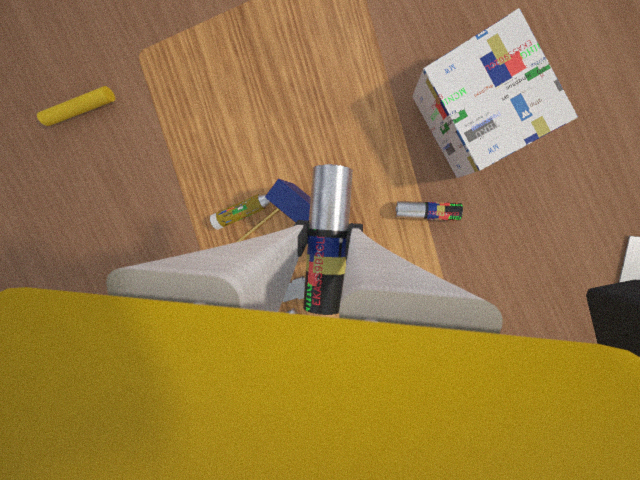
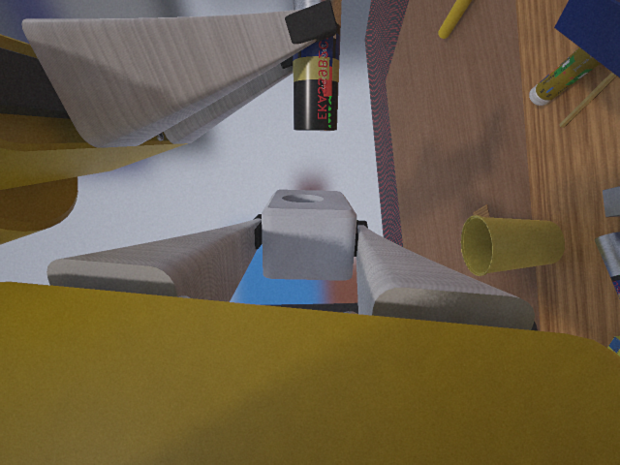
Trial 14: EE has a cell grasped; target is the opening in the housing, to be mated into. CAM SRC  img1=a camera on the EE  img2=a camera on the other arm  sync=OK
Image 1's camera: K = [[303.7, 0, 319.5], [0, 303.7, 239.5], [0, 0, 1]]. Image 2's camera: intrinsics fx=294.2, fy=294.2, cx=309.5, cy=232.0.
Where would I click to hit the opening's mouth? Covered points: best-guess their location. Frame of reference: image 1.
x=317, y=375
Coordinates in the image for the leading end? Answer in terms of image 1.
x=322, y=309
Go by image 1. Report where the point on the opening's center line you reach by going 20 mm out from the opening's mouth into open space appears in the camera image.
x=320, y=331
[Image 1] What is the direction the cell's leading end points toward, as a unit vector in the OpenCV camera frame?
[-0.07, 1.00, 0.05]
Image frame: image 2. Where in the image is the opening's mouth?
x=302, y=198
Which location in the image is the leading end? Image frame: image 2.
x=315, y=130
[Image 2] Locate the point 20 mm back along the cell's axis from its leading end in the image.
x=316, y=77
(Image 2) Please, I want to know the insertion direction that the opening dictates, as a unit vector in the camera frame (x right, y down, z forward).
[-0.03, 0.95, 0.31]
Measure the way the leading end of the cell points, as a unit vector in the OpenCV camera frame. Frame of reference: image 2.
[-0.01, 0.95, 0.31]
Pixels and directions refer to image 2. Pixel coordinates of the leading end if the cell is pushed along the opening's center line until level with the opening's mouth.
x=313, y=198
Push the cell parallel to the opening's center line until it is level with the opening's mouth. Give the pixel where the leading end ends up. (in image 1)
x=318, y=371
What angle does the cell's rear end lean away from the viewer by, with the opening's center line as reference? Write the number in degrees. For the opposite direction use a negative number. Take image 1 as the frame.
-1
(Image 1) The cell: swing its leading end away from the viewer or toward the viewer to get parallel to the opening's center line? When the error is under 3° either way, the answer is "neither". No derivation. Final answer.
neither
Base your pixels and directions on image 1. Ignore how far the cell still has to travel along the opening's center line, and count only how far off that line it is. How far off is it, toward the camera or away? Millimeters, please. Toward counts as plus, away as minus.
-4.6 mm
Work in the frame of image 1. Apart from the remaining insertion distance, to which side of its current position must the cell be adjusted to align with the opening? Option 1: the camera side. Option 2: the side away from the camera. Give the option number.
1
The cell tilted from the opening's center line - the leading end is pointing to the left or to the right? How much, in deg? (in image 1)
0°
